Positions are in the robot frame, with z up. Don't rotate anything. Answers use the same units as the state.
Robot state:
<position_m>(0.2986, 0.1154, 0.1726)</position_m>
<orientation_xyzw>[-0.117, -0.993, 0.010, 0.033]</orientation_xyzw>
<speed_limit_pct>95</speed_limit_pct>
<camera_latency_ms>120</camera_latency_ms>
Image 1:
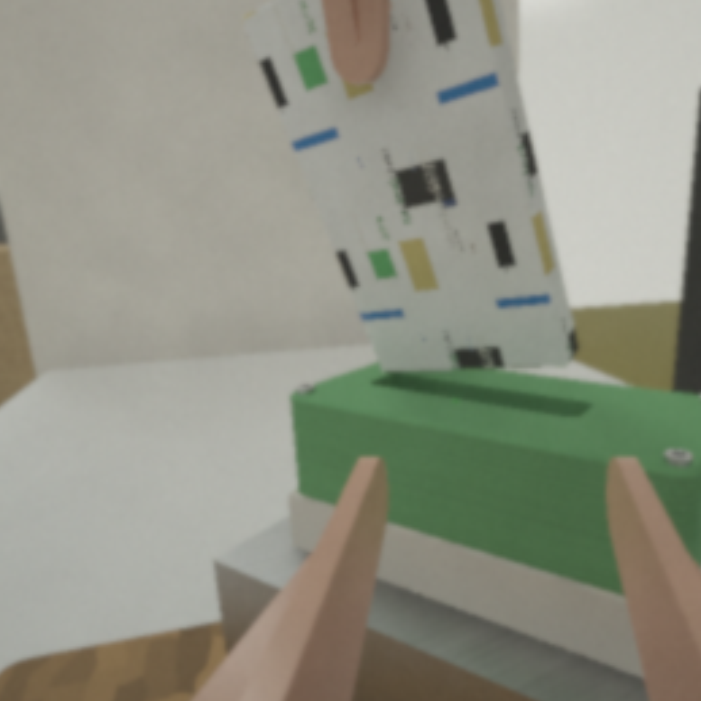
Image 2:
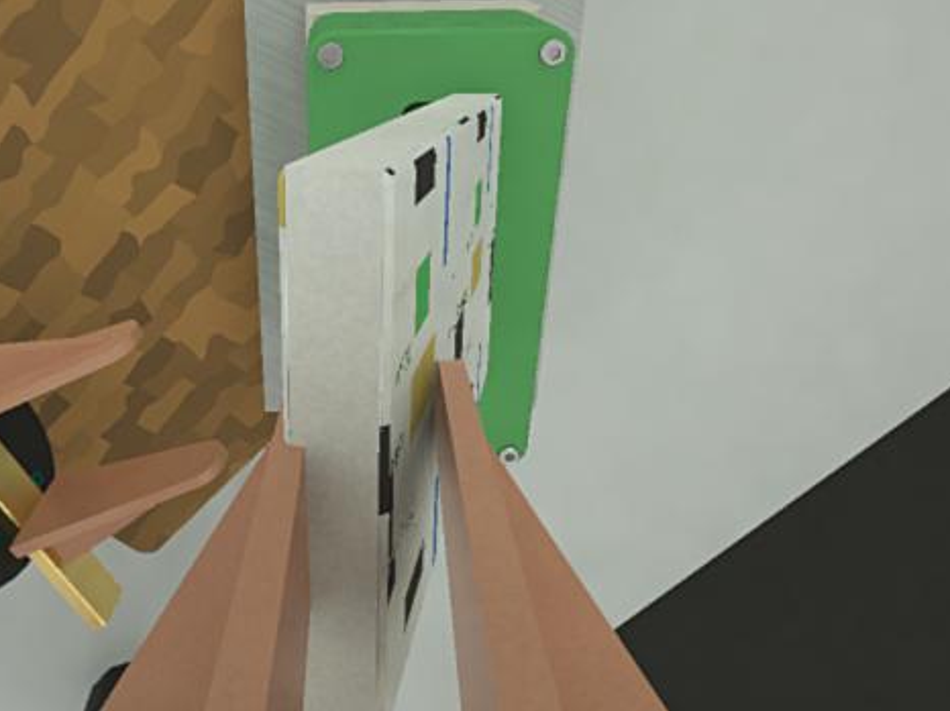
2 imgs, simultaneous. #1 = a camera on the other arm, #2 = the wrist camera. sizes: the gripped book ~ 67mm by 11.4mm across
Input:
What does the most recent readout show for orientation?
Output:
[-0.117, -0.993, 0.010, 0.033]

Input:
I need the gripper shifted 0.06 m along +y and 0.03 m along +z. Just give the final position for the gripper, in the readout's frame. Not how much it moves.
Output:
(0.2986, 0.1754, 0.2026)
